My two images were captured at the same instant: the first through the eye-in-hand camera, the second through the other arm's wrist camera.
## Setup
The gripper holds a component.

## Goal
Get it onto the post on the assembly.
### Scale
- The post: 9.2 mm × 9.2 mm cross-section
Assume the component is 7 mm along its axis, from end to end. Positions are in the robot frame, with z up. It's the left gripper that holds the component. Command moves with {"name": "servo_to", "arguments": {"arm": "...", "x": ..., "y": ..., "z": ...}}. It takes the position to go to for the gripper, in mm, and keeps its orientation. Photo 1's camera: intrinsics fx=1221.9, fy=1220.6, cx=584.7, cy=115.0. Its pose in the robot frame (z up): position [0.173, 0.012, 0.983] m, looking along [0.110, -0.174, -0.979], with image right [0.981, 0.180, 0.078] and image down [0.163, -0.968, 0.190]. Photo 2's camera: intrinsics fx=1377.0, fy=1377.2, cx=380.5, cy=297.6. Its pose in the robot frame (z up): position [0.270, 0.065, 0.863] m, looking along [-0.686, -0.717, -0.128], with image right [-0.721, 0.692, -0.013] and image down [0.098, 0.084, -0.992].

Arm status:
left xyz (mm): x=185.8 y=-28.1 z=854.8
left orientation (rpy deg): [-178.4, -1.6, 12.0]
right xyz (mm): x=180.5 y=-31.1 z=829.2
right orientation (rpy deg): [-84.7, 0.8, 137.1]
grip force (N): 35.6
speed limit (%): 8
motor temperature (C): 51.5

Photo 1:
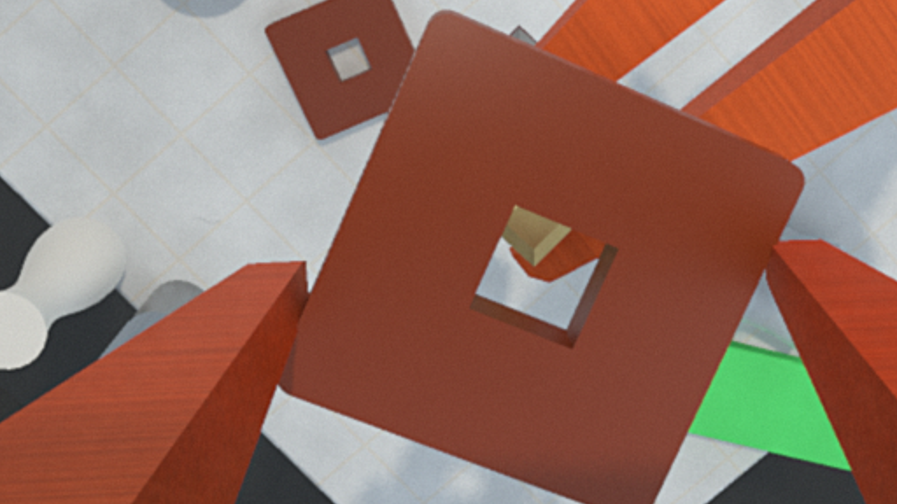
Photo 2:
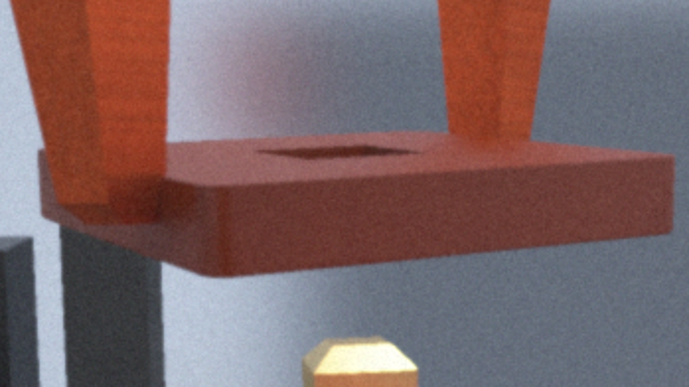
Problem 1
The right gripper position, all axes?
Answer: x=180.5 y=-31.1 z=829.2
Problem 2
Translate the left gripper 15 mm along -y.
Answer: {"name": "servo_to", "arguments": {"arm": "left", "x": 185.8, "y": -43.1, "z": 854.8}}
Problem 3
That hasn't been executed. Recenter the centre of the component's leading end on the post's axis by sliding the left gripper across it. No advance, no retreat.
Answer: {"name": "servo_to", "arguments": {"arm": "left", "x": 185.2, "y": -26.6, "z": 854.8}}
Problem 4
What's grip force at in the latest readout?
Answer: 35.6 N
